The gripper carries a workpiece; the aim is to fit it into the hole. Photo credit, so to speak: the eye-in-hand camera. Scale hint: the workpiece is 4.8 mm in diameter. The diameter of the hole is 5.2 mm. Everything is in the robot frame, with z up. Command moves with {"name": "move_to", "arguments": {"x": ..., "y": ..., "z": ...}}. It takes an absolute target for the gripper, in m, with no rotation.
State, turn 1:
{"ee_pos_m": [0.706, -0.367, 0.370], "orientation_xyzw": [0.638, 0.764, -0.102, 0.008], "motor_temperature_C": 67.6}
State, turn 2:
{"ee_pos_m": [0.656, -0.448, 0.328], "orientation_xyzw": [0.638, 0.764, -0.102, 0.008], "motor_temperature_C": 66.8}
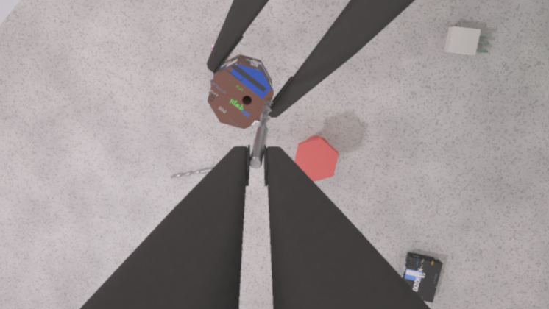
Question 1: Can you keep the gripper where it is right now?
{"name": "move_to", "arguments": {"x": 0.656, "y": -0.448, "z": 0.328}}
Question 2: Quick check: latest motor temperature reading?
66.8 C
